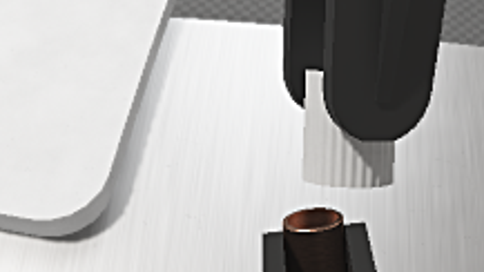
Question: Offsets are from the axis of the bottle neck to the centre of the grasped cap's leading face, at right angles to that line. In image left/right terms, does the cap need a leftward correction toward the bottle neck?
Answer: Yes

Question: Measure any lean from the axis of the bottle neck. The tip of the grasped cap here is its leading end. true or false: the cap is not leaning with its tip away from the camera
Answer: true

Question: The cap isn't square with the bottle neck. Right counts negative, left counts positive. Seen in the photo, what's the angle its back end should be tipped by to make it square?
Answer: 7°

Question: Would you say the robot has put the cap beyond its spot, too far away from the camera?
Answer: Yes
